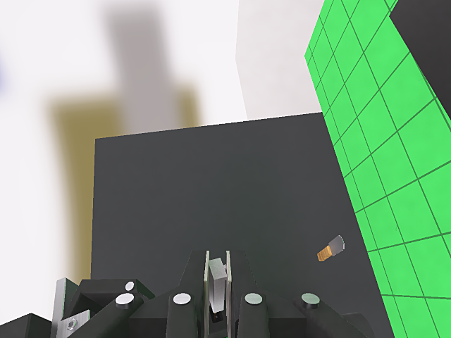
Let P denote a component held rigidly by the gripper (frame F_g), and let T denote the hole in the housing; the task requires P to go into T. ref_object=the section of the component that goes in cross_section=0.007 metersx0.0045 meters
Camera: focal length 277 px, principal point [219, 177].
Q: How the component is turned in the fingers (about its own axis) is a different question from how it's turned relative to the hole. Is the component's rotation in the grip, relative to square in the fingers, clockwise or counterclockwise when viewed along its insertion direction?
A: Counterclockwise

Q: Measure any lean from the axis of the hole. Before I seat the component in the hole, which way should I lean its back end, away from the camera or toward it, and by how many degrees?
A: Toward the camera, by 8 degrees.

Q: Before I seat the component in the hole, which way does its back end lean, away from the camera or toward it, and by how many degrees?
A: Away from the camera, by 8 degrees.
